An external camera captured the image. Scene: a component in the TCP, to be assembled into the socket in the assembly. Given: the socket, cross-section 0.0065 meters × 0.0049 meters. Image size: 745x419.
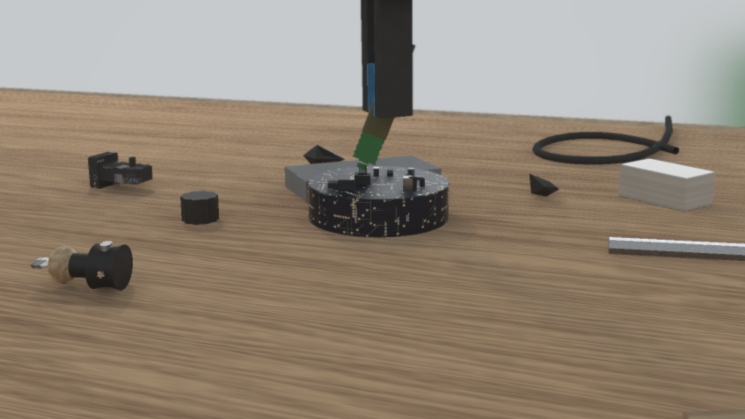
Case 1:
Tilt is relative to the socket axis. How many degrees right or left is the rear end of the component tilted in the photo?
21° right.
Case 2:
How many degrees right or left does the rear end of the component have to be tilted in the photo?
21° left.
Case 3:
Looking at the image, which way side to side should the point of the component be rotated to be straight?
Right
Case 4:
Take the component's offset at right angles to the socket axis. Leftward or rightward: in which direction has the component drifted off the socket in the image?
Leftward
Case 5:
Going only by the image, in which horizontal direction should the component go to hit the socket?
Rightward
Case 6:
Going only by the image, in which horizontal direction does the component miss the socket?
Leftward
